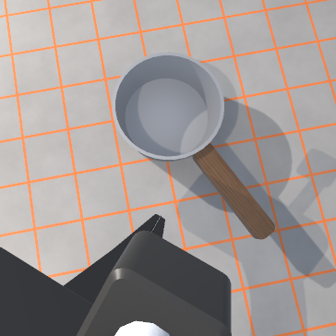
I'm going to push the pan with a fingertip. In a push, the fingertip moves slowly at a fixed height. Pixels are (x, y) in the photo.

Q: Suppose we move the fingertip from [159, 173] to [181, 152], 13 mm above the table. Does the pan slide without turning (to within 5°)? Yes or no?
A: No
